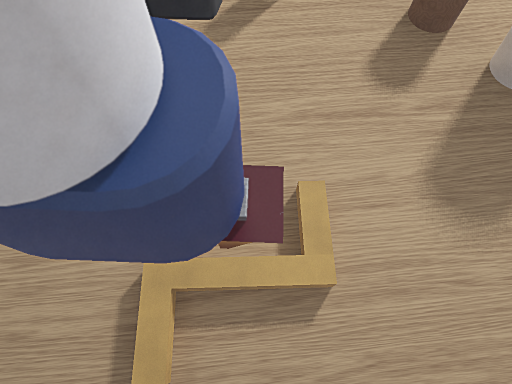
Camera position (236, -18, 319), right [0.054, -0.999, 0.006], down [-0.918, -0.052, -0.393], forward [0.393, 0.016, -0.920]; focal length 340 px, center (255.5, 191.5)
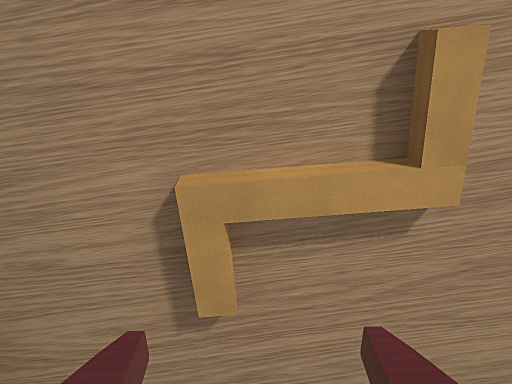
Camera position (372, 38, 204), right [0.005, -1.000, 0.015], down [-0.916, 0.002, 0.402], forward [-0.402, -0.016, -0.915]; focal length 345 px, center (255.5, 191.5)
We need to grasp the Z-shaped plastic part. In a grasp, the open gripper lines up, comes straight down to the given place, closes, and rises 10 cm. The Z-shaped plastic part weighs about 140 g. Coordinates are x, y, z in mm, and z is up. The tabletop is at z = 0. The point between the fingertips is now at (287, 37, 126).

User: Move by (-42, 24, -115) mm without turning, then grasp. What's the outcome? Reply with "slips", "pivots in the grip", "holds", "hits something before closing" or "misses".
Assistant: holds
